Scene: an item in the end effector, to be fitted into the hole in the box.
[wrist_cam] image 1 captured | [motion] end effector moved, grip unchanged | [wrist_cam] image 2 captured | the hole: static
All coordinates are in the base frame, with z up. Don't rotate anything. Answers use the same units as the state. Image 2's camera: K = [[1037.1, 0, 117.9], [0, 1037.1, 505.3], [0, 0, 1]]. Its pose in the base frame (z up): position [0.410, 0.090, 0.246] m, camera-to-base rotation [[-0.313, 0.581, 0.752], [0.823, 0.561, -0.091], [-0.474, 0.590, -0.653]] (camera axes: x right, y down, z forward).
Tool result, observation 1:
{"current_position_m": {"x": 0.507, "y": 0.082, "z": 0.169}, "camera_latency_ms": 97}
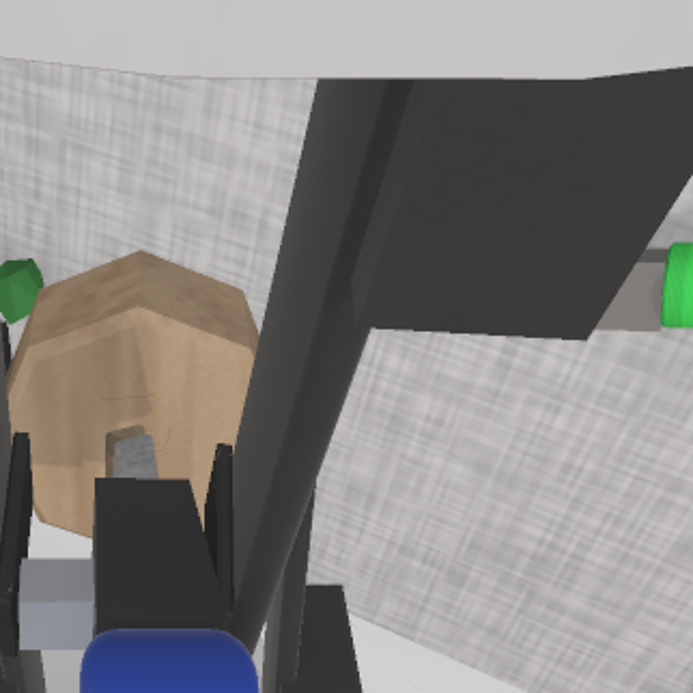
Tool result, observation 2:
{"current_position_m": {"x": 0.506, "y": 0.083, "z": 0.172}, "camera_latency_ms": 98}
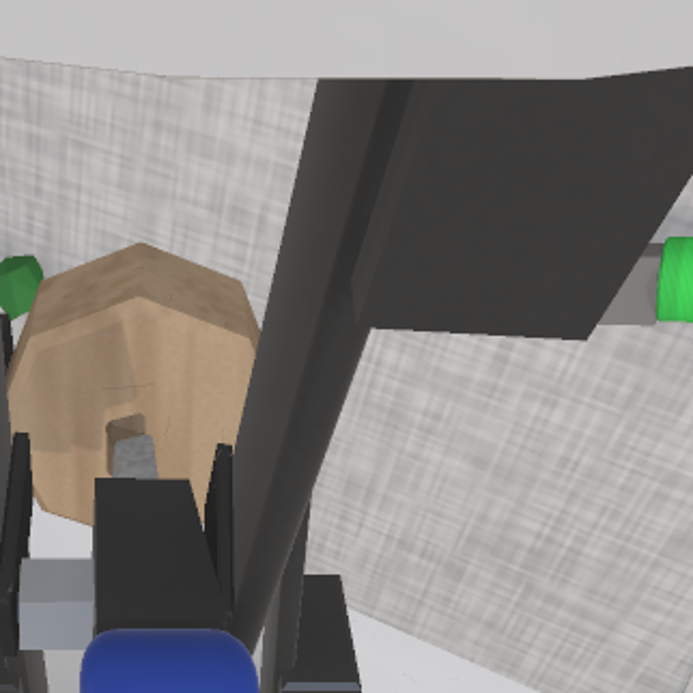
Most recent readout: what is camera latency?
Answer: 98 ms
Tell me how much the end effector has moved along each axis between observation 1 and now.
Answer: {"x": -0.001, "y": 0.001, "z": 0.003}
